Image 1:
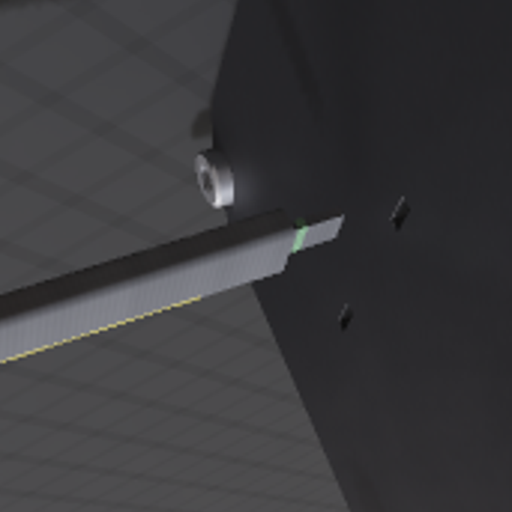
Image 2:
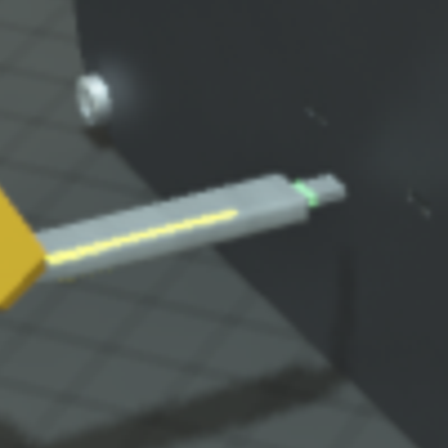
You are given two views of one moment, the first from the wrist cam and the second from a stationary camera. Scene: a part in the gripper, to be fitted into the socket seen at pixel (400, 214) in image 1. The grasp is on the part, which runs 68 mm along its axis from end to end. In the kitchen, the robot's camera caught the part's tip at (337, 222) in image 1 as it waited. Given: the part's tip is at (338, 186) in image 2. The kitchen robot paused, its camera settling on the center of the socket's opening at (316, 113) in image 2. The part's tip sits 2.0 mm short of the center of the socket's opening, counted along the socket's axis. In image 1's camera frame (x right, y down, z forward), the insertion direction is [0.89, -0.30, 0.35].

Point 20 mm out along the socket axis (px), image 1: (166, 281)
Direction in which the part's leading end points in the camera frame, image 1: [0.86, -0.32, 0.40]
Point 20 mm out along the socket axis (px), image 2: (144, 165)
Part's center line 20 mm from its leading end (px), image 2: (160, 229)
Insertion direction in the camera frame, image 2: [0.89, -0.21, 0.41]
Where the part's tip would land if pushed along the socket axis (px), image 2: (355, 180)
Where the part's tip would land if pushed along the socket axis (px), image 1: (358, 216)
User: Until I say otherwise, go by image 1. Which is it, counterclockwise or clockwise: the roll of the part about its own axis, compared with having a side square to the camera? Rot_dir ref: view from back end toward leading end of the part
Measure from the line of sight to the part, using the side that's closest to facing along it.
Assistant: Counterclockwise
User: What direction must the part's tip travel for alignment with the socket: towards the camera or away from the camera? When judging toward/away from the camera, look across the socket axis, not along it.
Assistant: Towards
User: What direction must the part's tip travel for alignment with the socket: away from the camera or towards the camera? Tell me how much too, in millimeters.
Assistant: 8.7 mm towards
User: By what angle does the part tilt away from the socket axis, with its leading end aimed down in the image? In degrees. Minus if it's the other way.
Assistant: -2
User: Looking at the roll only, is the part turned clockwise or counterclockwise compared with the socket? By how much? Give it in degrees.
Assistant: Can't tell exactly from this view: somewhere between 7° clockwise and 26° counterclockwise. I'd look again from closer, or from another side.
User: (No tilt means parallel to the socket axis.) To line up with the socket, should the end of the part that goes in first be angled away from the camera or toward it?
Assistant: toward
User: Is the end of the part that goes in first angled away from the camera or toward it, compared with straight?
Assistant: away
